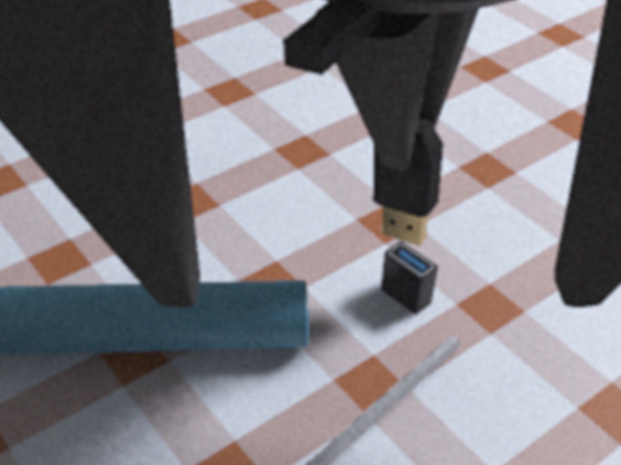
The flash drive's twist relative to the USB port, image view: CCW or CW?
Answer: CCW
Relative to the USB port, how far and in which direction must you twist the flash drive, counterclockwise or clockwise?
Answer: Twist it 16° clockwise.
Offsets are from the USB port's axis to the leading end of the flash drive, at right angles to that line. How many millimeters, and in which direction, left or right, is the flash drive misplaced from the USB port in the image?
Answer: 3.0 mm, left
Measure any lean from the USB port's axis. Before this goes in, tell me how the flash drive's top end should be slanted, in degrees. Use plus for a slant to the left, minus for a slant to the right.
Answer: -4°
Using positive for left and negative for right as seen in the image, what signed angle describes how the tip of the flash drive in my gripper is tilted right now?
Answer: -4°
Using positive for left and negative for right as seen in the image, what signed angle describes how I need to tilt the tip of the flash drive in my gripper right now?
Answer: 4°
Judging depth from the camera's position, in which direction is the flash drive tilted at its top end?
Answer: Away from the camera's position
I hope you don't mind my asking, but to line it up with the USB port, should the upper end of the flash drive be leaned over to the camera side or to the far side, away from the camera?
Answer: Camera side
